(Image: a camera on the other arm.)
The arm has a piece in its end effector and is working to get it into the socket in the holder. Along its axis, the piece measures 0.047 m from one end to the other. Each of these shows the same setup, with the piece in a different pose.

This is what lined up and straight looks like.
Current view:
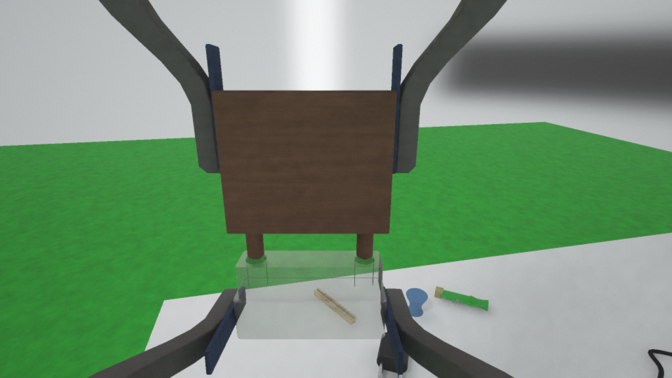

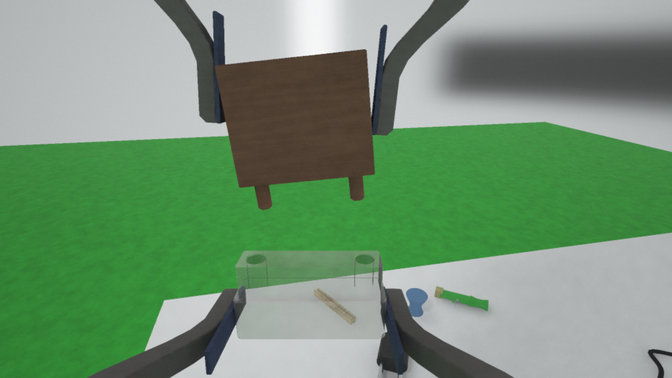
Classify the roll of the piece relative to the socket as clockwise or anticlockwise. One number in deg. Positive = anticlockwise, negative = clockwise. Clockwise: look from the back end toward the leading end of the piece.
0
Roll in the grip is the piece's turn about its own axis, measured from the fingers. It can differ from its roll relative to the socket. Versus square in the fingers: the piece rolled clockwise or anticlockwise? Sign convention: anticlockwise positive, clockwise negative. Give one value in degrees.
0
